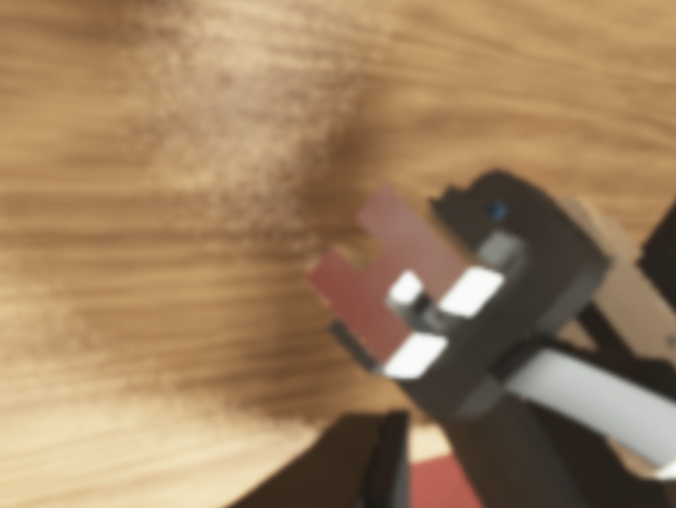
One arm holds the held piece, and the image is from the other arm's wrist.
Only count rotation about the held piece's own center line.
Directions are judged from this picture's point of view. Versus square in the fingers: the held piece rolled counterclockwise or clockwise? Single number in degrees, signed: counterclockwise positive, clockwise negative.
6.2
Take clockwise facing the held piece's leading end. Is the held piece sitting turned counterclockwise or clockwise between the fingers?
counterclockwise
